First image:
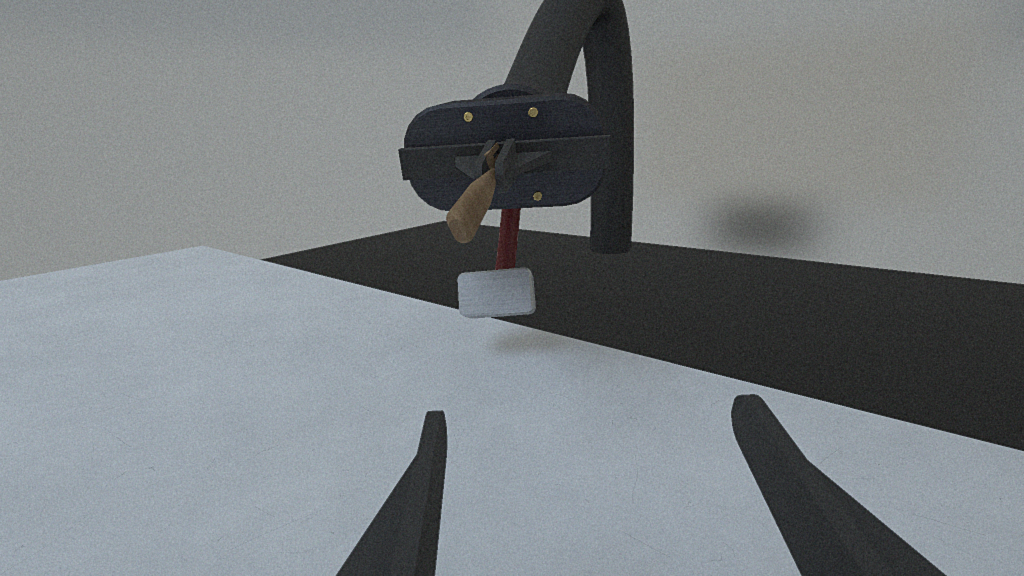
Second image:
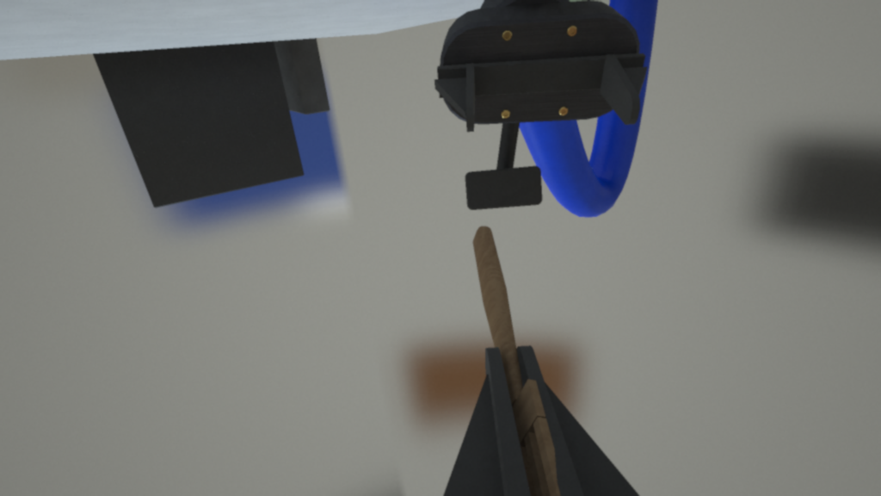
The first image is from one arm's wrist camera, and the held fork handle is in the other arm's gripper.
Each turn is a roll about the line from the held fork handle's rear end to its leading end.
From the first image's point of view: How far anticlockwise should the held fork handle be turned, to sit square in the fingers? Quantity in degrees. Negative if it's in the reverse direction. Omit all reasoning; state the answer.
-19
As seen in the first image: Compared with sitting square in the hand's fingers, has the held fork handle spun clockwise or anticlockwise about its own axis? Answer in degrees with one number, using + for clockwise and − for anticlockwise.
-19
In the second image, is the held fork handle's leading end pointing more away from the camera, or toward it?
Away
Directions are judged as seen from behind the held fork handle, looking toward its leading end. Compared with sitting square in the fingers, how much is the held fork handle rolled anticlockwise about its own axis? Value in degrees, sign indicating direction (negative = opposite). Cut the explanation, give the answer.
-19
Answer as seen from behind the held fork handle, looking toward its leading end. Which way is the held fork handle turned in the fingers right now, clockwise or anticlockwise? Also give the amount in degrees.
Clockwise, 19 degrees
